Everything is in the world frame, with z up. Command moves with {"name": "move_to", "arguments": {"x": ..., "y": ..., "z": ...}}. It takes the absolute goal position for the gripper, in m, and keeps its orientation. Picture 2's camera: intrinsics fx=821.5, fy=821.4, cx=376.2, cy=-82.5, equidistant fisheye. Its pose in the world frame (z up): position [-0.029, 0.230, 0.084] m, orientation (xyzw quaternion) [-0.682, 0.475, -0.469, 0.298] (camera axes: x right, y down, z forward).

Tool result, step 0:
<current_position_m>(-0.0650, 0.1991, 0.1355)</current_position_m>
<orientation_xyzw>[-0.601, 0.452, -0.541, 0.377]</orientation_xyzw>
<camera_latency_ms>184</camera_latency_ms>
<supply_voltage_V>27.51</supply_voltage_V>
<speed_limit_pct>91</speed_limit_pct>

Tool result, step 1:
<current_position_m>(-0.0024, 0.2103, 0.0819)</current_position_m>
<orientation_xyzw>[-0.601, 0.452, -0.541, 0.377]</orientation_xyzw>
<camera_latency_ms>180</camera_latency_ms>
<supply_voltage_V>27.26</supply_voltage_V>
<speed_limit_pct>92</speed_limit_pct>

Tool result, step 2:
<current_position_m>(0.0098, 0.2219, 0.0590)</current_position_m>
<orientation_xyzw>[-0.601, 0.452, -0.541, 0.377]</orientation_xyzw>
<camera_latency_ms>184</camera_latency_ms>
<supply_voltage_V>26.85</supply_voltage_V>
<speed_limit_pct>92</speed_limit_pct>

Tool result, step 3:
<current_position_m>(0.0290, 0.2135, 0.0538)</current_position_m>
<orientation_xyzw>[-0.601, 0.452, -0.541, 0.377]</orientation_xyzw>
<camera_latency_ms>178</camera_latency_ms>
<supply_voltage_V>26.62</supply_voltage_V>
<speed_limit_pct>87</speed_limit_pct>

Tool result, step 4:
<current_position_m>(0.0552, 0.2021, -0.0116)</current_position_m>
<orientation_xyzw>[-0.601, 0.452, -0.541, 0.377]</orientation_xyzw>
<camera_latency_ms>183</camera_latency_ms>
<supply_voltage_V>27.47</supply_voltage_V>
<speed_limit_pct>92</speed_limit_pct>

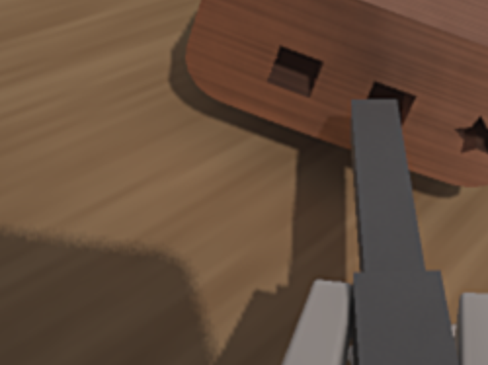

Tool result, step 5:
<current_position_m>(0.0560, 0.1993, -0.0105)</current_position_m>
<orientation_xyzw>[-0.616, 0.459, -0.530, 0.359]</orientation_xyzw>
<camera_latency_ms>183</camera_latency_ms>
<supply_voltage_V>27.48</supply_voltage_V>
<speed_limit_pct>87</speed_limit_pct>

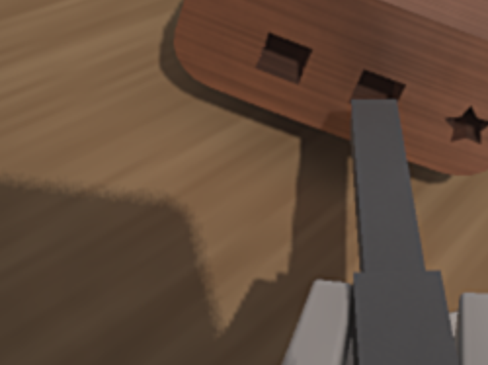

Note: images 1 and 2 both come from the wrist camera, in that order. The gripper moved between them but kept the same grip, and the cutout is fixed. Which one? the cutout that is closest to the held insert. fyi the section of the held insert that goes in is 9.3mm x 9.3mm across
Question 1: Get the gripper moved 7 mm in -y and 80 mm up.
{"name": "move_to", "arguments": {"x": 0.0560, "y": 0.1923, "z": 0.0695}}
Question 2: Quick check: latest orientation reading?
[-0.616, 0.459, -0.530, 0.359]
